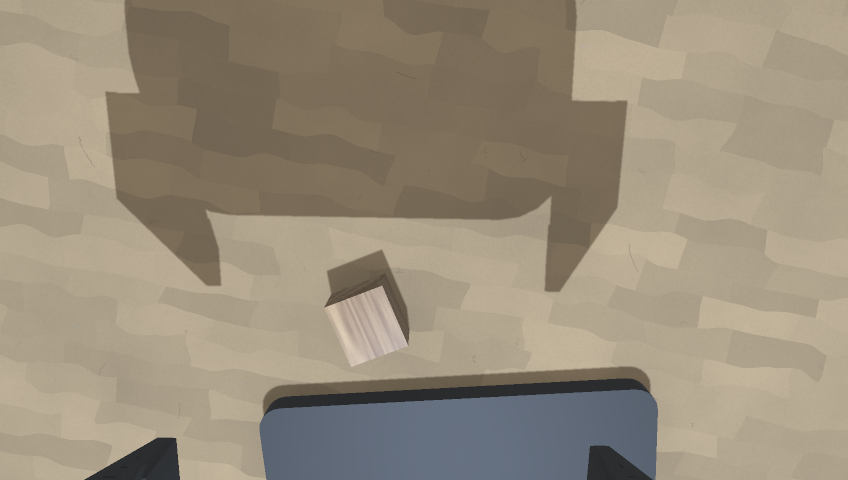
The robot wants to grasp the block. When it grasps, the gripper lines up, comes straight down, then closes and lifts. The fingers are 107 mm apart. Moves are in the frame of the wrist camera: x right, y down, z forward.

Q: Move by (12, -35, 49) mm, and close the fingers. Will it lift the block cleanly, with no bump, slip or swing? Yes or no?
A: Yes
